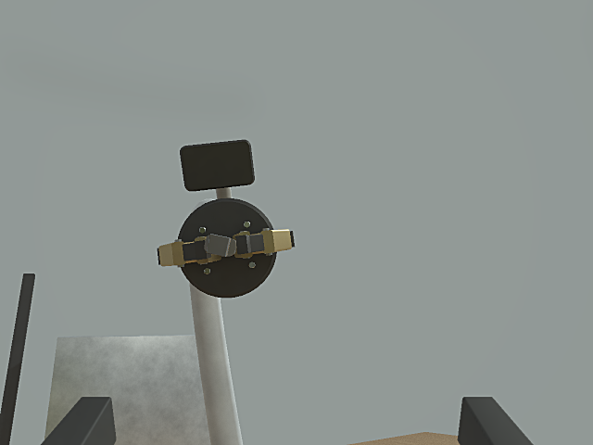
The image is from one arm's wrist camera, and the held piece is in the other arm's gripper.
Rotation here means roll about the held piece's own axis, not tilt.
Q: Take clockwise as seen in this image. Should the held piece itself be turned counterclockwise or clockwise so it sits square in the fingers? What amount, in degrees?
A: 19° counterclockwise
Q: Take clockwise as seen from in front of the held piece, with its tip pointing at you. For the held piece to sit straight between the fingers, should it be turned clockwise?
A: no
